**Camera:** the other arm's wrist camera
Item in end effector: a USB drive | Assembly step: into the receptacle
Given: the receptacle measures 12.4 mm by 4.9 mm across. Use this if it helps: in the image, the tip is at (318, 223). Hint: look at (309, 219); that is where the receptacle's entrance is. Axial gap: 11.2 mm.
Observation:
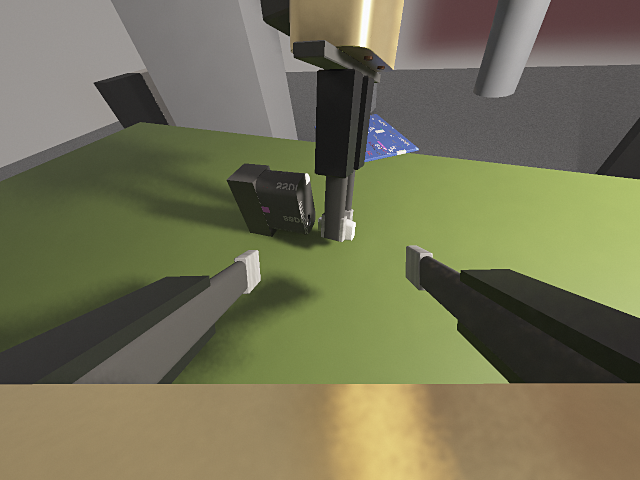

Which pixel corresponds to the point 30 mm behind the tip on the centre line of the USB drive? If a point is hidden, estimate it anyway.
(350, 230)
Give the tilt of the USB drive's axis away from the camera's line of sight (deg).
69 degrees
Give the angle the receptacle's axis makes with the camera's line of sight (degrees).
68 degrees
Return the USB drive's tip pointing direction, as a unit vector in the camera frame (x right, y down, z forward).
[-0.91, -0.23, 0.35]
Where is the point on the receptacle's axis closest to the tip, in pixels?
(320, 221)
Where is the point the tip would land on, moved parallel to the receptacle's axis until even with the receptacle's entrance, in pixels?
(307, 221)
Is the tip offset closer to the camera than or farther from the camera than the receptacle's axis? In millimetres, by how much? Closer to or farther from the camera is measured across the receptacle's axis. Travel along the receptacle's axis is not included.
Unclear from this view: somewhere between 9.0 mm closer and 2.0 mm farther. A closer look or another angle would help.
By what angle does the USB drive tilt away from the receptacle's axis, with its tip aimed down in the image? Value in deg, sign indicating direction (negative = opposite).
-3
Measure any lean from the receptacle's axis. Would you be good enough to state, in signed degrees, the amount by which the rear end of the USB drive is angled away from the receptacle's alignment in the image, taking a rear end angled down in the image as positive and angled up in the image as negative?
+3°
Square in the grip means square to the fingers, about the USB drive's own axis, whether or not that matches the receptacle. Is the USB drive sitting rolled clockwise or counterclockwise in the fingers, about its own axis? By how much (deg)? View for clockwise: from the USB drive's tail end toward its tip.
Unclear from this view: probably between 5 degrees clockwise and 30 degrees counterclockwise. I'd look again from closer, or from another side.
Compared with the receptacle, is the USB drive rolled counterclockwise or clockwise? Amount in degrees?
Can't tell exactly from this view: probably between 25 degrees clockwise and 10 degrees counterclockwise. A closer look or another angle would help.
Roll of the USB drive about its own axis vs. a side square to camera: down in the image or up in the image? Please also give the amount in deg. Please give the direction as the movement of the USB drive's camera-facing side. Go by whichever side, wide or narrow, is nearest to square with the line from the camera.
Unclear from this view: probably between 14 degrees down and 50 degrees down. A closer look or another angle would help.
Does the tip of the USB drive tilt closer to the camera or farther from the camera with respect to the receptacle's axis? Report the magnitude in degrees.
Farther, 2 degrees
